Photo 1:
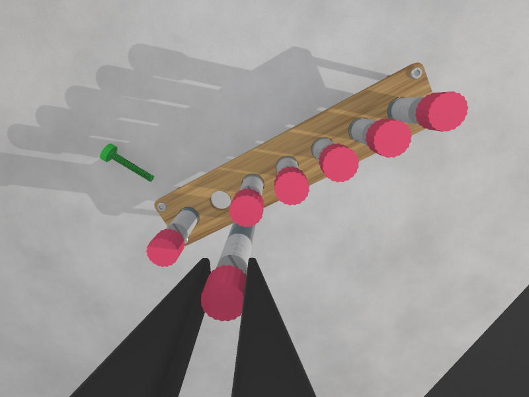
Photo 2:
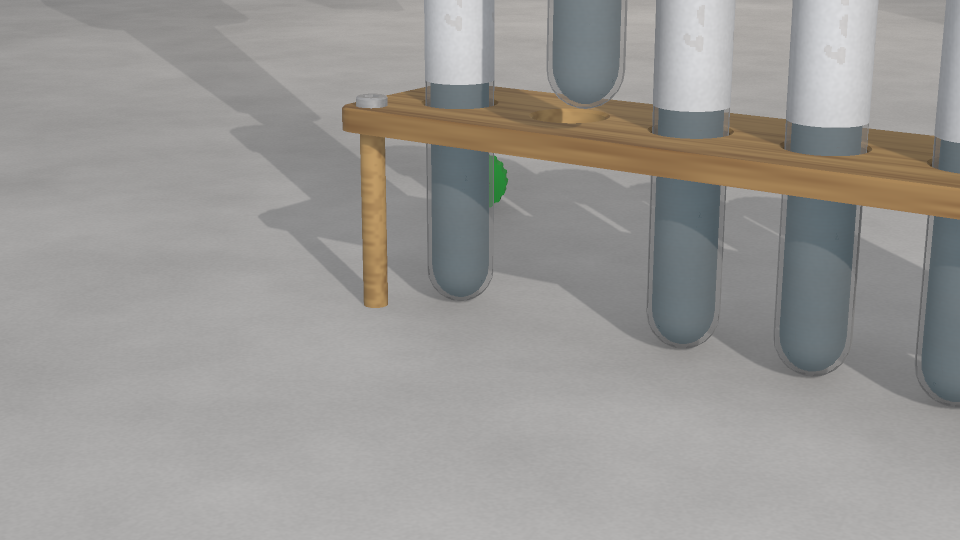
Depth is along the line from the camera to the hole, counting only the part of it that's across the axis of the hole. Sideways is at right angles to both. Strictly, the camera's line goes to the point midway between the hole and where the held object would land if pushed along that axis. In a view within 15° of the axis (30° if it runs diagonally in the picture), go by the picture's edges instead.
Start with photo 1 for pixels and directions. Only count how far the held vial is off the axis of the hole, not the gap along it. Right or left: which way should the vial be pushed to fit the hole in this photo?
It should be pushed to the left.
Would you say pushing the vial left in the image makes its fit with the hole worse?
No
